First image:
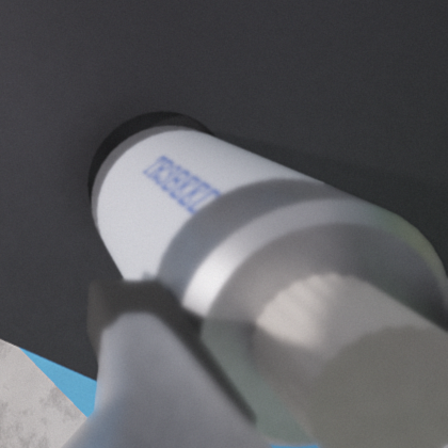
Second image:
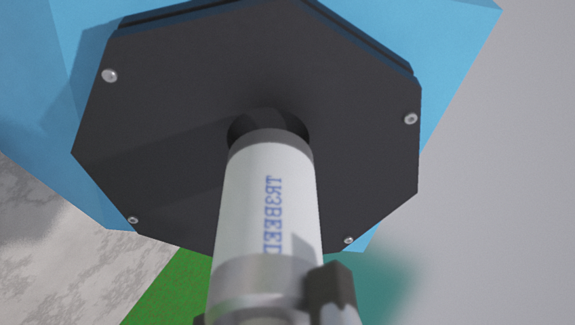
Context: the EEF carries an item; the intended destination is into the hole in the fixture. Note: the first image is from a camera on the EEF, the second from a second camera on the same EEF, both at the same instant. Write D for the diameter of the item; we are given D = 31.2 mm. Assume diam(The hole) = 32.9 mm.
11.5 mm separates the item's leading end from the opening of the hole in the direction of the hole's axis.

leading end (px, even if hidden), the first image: [162, 196]
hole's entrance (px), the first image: [157, 181]
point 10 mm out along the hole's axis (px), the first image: [170, 192]
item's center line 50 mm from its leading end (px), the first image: [267, 290]
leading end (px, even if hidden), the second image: [270, 157]
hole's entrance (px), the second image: [268, 141]
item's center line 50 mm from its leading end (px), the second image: [267, 281]
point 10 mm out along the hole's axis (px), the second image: [267, 158]
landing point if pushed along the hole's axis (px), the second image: [271, 137]
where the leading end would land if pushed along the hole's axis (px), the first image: [148, 184]
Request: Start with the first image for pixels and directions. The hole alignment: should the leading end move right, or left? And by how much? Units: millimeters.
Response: right, 2.1 mm
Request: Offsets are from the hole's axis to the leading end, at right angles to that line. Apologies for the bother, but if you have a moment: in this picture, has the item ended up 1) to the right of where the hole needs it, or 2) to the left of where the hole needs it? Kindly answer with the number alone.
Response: 2
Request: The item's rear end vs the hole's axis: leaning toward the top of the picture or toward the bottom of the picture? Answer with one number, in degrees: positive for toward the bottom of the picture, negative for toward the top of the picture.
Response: 0
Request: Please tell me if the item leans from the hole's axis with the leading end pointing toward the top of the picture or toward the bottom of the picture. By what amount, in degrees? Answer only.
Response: 0°
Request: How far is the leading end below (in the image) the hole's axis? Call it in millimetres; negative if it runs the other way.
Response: 0.7
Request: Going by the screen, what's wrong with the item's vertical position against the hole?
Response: It's low
